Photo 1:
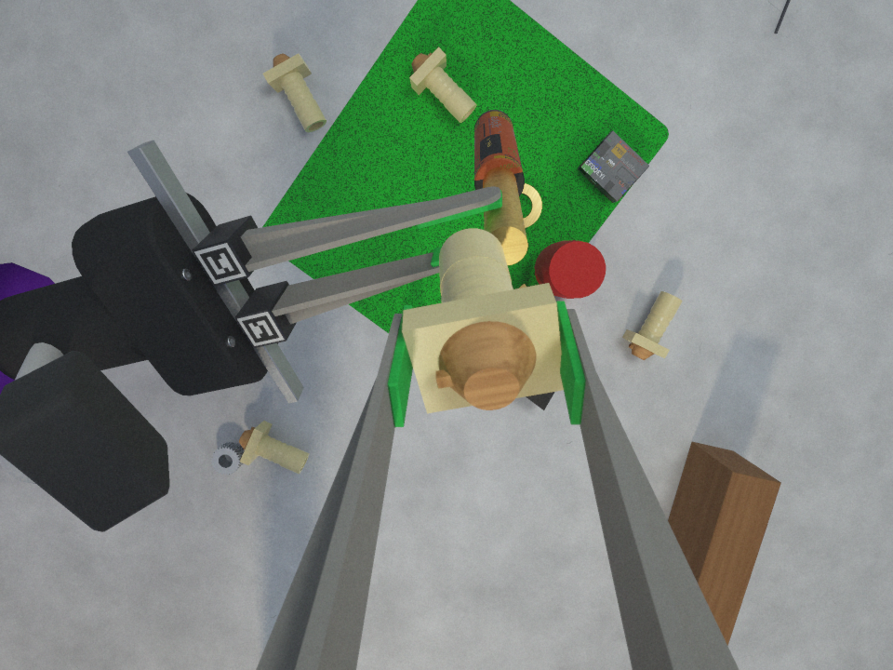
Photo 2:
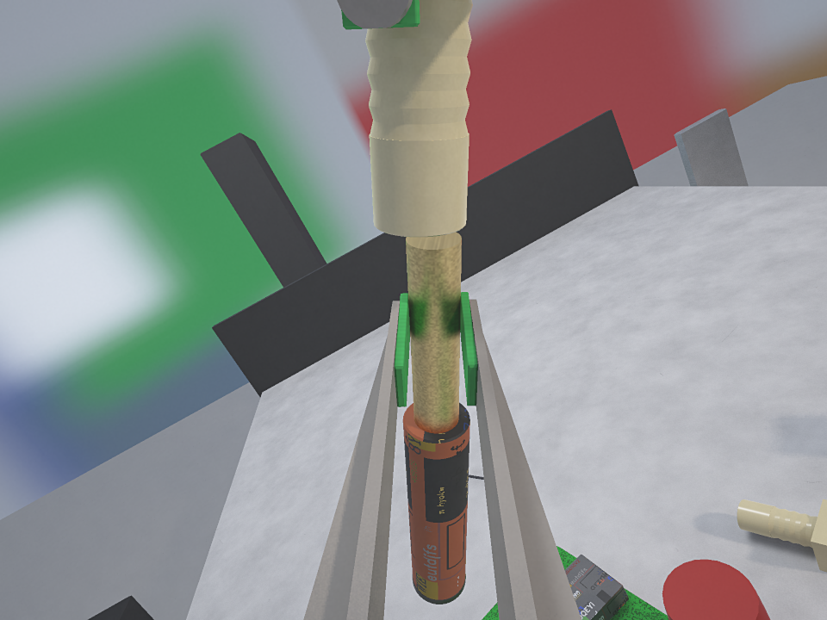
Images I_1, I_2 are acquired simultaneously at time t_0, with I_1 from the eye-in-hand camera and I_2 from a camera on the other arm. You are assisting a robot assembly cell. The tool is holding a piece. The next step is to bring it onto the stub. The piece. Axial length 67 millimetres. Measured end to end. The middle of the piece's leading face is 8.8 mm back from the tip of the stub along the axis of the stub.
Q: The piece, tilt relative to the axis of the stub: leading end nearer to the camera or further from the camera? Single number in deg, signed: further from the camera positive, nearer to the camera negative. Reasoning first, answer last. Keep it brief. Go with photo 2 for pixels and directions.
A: If it were straight, the piece would be seen about 69° from end-on
It's seen about 73° from end-on
Its tail end leans 73 - 69 = 4° further from the camera, so its leading end points nearer to the camera
Final answer: -4
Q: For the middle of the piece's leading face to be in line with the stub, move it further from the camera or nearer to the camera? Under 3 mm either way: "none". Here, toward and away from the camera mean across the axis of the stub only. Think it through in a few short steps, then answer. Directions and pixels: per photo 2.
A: Photo 2: leading end at [419, 223], stub at [433, 238]
Photo 1: leading end at [471, 258], stub at [506, 246]
Let g be the gap along the axis, d the offset away from photo 2's camera, and s the offset to the right in photo 2
s ≈ -3.4 mm
In photo 2 it looks 3.6 mm out along the axis: 0.92 g + 0.38 d + 0.01 s = 3.6
In photo 1 it looks -12.0 mm across the axis (right is positive): 0.99 d + 0.16 s = -12.0
Solving: g = 8.7 mm, d = -11.6 mm
Final answer: Further
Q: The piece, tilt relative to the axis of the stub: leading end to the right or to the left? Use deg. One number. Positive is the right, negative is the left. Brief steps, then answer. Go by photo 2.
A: Leading end at [419, 223]
30 mm back along its center line: [418, 84]
If it were straight, that would be at [415, 85]
The difference has a component of 3.0 px to the right
At about 4.78 px/mm, that's 3.0 / 4.78 = 0.6 mm
Its tail end leans asin(0.6 / 30) = 1° that way, so its leading end points to the left
Final answer: -1
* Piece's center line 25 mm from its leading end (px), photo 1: [477, 296]
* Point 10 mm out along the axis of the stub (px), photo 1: [507, 259]
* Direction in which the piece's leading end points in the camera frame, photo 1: [-0.04, -0.57, 0.82]
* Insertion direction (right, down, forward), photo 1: [0.03, -0.57, 0.82]
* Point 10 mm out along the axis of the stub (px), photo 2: [433, 202]
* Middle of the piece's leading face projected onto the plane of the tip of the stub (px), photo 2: [420, 256]
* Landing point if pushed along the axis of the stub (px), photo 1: [471, 246]
